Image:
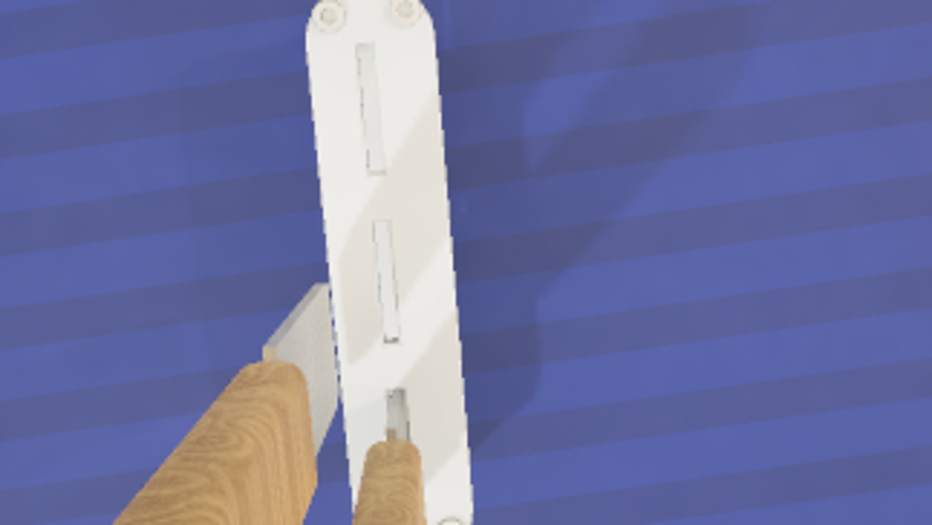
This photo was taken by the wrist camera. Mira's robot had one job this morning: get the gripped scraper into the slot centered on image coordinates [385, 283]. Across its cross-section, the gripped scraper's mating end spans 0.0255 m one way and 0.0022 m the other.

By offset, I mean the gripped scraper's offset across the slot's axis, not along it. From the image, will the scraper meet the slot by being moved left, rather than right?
No

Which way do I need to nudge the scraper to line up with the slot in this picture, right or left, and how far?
Right, 11 mm

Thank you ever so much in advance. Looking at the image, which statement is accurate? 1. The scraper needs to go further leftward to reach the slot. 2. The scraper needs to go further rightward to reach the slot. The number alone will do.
2

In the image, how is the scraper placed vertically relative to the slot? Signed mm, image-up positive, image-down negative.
-10 mm
